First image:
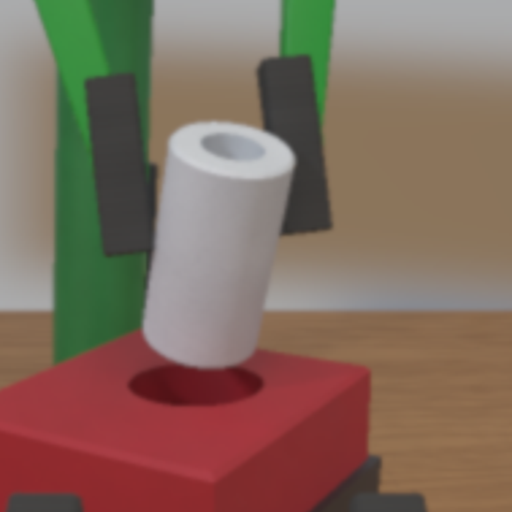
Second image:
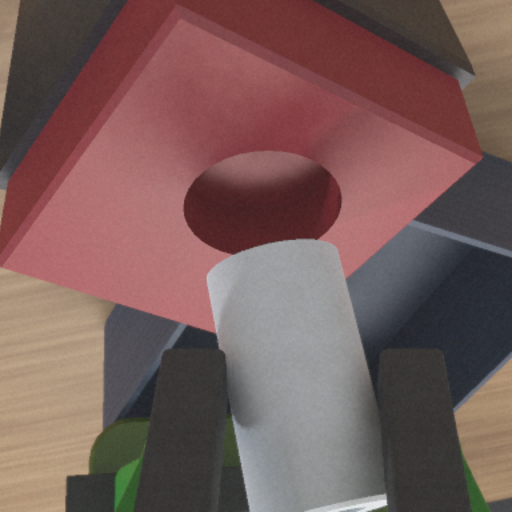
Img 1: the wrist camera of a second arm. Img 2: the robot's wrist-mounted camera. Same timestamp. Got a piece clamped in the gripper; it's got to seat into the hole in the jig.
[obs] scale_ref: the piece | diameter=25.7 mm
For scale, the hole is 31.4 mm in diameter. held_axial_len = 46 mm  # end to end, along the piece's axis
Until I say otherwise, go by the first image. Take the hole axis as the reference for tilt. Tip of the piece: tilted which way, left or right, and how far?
9° to the left
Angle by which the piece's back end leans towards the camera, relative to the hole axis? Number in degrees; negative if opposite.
18
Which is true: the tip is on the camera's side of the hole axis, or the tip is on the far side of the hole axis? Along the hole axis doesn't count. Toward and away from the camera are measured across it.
camera's side
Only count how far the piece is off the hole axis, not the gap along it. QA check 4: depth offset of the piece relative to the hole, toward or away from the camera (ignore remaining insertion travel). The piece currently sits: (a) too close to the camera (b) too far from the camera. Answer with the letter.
a
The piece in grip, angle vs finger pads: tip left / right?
left
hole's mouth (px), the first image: (195, 383)
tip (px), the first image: (200, 333)
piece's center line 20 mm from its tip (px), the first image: (213, 256)
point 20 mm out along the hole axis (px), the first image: (194, 298)
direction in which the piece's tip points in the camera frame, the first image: [-0.15, 0.83, 0.53]
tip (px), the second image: (272, 267)
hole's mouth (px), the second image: (263, 207)
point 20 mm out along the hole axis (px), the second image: (270, 288)
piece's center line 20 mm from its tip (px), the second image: (295, 368)
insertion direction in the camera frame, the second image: [-0.10, -0.73, 0.67]
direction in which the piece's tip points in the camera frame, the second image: [-0.22, -0.89, 0.40]
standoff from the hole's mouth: 12.8 mm
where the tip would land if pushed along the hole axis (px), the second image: (268, 216)
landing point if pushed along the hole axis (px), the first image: (200, 387)
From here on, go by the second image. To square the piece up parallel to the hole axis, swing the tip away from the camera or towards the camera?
away
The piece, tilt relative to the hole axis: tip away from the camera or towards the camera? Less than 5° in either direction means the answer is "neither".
towards
